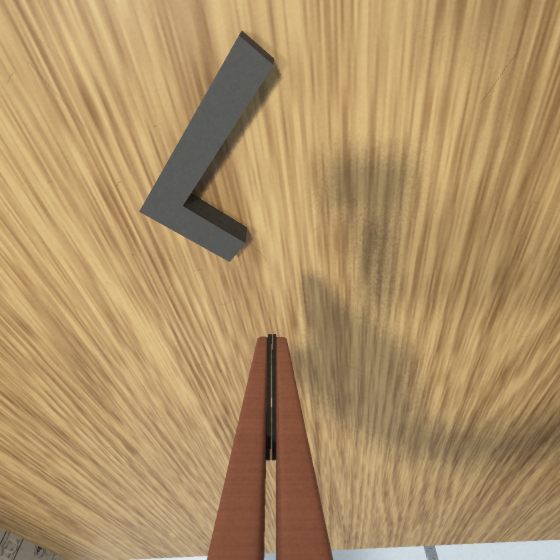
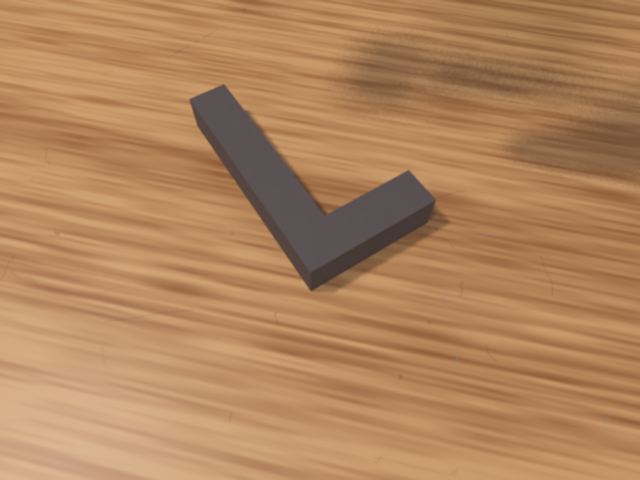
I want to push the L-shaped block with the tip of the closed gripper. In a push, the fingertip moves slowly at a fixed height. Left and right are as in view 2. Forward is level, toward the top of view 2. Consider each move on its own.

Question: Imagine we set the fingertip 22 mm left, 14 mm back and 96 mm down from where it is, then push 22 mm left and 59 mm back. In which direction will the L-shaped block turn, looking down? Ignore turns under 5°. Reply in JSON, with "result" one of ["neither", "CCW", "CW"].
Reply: {"result": "CW"}

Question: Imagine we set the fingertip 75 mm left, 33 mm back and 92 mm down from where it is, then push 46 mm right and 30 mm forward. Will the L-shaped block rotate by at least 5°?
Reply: Yes.

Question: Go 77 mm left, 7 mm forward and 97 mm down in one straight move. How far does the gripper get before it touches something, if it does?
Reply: About 109 mm

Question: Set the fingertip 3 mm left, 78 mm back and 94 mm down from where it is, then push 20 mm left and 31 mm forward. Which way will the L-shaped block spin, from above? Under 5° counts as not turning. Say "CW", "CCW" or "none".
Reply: none

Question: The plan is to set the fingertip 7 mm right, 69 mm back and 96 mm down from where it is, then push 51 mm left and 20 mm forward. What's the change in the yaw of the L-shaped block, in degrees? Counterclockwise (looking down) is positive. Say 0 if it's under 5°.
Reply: -22

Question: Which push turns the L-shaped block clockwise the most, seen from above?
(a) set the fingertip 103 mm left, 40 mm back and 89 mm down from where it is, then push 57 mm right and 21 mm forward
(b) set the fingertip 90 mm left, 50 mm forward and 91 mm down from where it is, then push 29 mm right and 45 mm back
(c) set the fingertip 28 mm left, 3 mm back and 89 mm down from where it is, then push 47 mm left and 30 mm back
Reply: (a)

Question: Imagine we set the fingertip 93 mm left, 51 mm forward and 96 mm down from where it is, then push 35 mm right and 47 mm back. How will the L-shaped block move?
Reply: It slides along with almost no turn.

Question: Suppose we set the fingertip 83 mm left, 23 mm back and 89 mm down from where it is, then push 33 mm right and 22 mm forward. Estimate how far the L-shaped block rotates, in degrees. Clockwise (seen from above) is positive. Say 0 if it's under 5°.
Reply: 29

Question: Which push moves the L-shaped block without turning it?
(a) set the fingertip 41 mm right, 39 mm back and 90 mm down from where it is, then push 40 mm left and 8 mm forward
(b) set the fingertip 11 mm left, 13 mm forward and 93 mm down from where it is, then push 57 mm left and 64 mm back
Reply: (a)

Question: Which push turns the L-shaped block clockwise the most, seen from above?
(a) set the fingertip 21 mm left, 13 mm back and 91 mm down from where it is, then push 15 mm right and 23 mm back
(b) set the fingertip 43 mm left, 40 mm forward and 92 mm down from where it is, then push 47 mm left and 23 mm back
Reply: (a)
